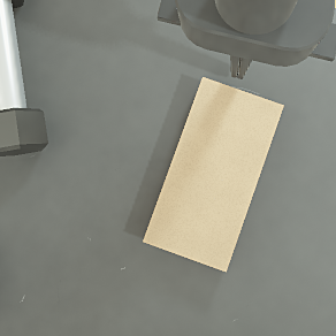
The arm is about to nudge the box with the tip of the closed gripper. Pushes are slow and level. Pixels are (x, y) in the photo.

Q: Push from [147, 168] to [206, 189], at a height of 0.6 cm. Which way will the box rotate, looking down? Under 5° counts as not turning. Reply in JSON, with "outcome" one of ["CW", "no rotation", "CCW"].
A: {"outcome": "CCW"}
